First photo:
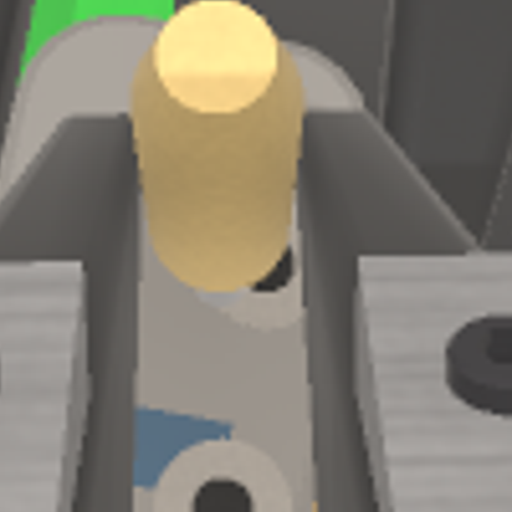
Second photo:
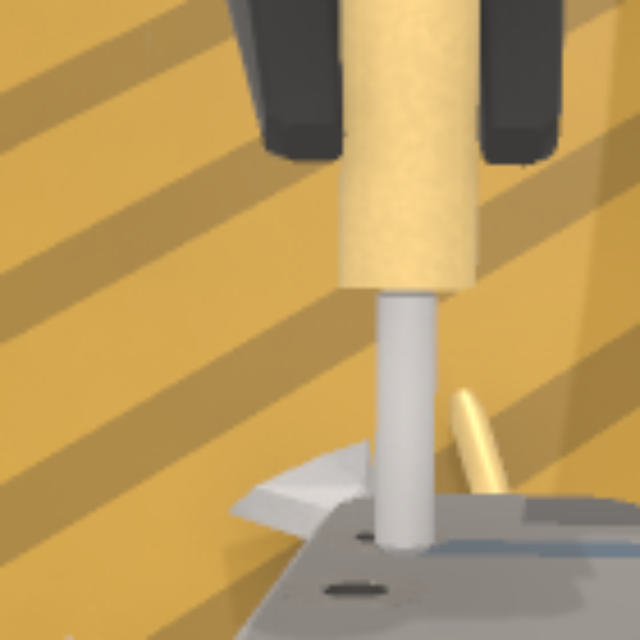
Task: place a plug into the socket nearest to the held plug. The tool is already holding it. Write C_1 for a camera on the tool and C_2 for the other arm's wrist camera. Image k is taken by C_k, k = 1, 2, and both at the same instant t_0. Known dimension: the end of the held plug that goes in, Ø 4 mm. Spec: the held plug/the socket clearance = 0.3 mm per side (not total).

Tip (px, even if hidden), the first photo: [220, 282]
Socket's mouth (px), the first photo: [265, 263]
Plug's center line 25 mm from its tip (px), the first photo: [218, 194]
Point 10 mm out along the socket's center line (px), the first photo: [269, 228]
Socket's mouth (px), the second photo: [355, 590]
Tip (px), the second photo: [403, 551]
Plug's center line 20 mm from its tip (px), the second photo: [407, 257]
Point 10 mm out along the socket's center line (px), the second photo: [355, 442]
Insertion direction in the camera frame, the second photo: [-0.01, 1.00, 0.07]
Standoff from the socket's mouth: 2 mm
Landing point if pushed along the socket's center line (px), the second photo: [403, 583]
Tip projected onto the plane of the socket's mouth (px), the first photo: [220, 289]

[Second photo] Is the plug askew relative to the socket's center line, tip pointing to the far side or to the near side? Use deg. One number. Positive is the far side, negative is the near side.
-1.4

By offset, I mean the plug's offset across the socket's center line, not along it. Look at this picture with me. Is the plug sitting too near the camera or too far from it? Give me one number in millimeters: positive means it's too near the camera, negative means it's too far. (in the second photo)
-2 mm

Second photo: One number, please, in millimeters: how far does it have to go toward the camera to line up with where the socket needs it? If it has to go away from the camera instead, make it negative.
+2 mm

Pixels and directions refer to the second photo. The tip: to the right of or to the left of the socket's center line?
Right
